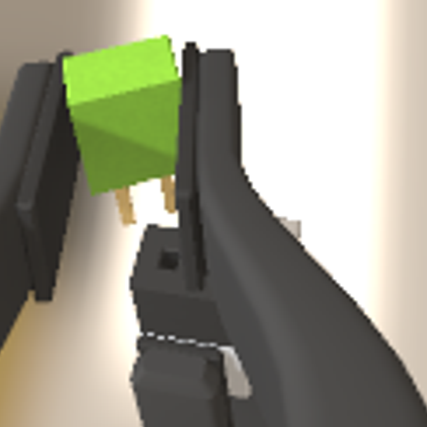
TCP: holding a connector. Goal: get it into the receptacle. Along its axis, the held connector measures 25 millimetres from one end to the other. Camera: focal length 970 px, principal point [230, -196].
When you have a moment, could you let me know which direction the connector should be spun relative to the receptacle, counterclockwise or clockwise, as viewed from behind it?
Clockwise
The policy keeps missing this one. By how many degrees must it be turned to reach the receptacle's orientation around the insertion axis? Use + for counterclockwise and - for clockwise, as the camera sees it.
-25°
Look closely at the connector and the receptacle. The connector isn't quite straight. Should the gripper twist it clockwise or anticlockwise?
clockwise
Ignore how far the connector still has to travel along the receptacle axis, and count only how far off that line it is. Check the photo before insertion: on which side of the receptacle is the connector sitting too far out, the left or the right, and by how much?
The left, 3.5 mm
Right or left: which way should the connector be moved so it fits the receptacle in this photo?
right
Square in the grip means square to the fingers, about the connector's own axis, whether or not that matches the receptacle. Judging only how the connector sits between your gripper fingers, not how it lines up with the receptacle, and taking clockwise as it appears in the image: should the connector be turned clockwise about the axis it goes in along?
Yes
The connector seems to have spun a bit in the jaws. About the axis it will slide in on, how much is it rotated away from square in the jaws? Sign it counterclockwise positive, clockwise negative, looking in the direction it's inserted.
12°
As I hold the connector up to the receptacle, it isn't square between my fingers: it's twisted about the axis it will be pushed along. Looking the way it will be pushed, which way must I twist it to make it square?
Clockwise
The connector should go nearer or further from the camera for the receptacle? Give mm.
Further, 1.0 mm.
